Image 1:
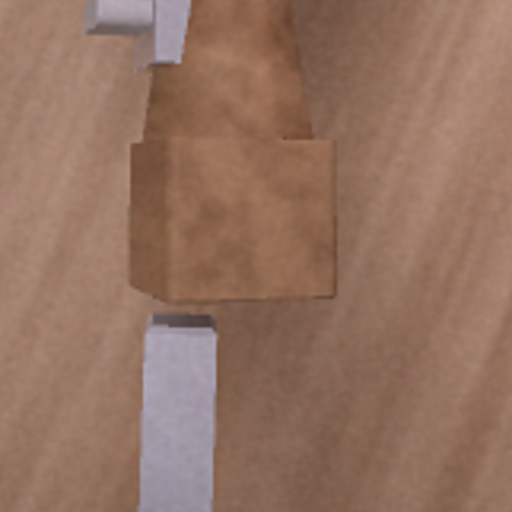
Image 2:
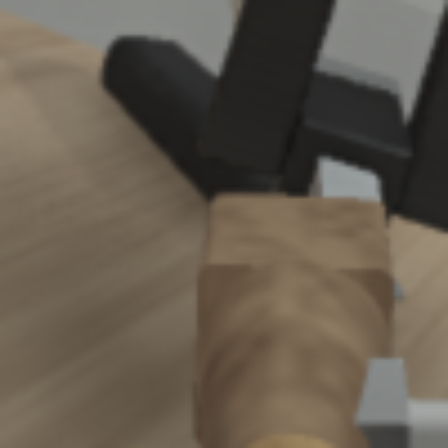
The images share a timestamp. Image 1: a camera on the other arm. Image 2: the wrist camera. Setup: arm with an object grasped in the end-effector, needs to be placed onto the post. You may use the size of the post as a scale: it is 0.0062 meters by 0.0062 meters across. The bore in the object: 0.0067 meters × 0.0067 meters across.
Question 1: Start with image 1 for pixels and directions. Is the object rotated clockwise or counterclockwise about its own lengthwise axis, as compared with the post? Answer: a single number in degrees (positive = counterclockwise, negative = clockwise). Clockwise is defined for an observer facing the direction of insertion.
16
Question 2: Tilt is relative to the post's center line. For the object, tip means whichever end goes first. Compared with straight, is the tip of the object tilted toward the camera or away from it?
The tip is tilted 5° toward the camera.
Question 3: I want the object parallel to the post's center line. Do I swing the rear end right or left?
Right
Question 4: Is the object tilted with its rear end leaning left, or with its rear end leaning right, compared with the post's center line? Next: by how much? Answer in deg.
Left, 2°
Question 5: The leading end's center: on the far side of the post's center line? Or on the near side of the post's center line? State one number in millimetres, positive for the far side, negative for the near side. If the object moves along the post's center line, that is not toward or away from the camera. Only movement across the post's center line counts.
2
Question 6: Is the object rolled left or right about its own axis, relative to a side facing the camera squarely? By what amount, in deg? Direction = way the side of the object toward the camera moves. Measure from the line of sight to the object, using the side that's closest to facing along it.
Right, 18°
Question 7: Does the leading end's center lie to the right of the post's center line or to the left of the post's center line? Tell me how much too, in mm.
Right, 4 mm
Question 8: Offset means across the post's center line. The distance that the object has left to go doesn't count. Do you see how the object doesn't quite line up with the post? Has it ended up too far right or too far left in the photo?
It's ended up too far right.
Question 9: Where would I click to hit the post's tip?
(181, 320)
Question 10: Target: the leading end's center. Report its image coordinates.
(227, 292)
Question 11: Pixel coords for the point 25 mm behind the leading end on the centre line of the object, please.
(227, 19)
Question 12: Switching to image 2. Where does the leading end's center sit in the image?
(295, 277)
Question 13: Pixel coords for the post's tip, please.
(344, 266)
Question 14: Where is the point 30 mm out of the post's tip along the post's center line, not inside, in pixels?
(353, 434)
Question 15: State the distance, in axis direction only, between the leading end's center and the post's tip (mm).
2 mm
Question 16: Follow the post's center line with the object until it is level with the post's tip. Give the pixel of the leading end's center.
(296, 267)
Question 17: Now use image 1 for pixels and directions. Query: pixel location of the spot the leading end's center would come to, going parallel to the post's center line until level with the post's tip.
(227, 317)
